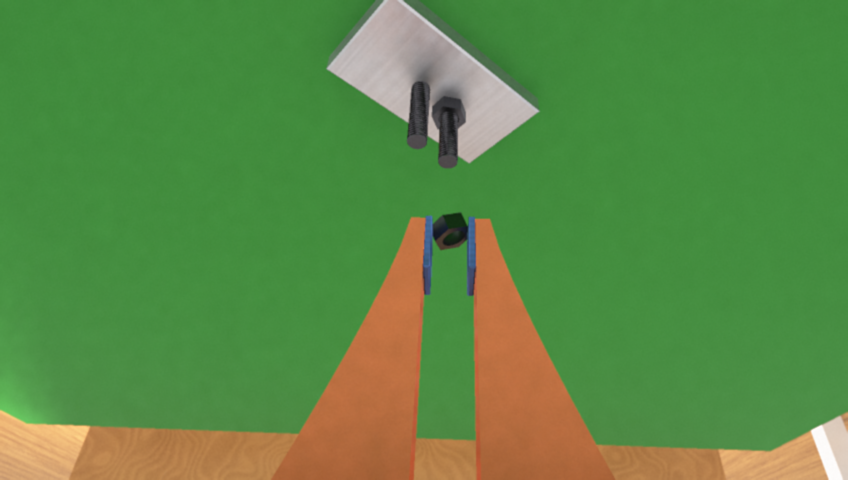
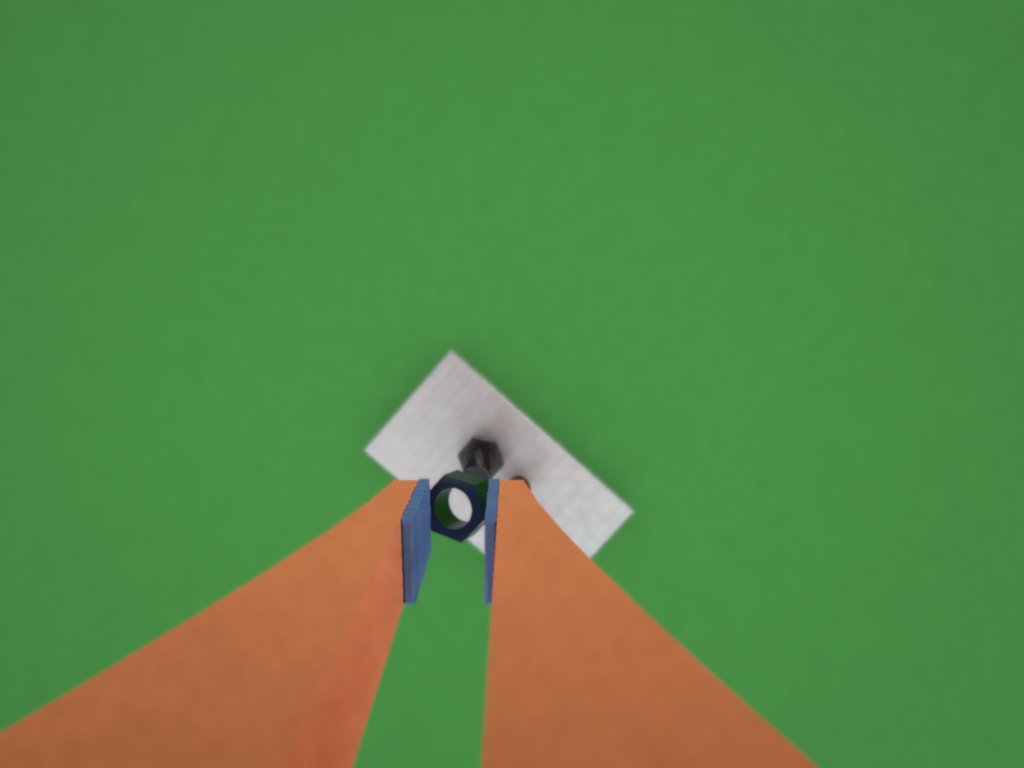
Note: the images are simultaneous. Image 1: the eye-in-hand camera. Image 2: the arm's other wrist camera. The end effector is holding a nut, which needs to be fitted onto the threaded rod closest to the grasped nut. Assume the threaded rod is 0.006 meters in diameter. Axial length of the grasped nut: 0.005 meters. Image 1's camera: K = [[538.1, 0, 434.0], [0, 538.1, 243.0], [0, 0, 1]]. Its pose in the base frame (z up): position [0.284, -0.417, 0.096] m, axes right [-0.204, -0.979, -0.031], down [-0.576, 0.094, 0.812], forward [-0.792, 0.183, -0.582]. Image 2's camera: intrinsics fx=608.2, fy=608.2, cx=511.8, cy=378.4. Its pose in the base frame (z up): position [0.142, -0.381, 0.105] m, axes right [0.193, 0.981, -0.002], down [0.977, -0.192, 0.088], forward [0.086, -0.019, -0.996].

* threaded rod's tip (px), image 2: [475, 480]
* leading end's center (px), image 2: [466, 501]
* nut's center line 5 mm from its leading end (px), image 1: [453, 238]
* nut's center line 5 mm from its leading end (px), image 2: [452, 508]
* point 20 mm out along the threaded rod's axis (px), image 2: [468, 510]
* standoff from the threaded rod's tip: 21 mm
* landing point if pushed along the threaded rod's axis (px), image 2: [474, 471]
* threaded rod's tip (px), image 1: [447, 162]
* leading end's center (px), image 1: [447, 223]
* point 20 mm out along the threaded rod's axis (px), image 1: [446, 215]
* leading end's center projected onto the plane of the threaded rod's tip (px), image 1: [448, 166]

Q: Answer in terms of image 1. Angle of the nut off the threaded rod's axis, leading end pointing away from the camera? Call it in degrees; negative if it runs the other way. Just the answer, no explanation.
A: -3

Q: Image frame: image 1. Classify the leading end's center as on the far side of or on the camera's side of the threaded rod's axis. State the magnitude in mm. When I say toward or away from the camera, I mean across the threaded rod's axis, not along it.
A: 2 mm to the far side

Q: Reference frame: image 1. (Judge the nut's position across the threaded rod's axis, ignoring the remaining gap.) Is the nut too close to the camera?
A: No.

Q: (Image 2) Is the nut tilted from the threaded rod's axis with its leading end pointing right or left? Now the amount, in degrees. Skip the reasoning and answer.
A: 21 degrees right
